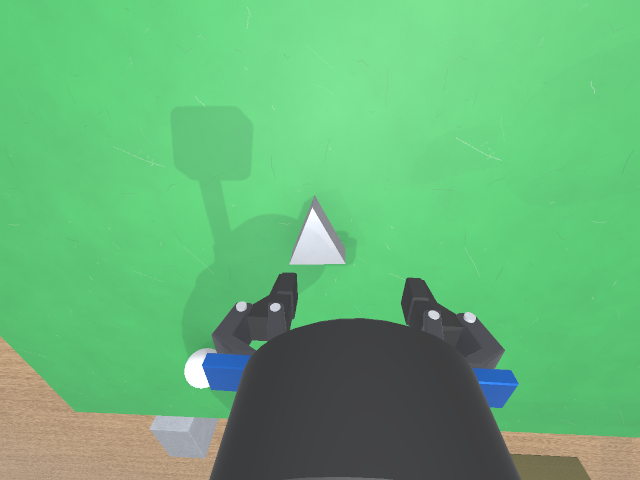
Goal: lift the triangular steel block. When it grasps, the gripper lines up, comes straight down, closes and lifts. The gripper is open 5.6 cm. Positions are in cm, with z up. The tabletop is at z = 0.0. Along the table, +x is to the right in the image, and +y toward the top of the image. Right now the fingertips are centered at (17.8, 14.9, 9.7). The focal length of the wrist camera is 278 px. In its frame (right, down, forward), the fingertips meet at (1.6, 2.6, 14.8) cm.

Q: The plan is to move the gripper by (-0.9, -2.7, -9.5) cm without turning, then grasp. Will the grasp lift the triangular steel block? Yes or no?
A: No
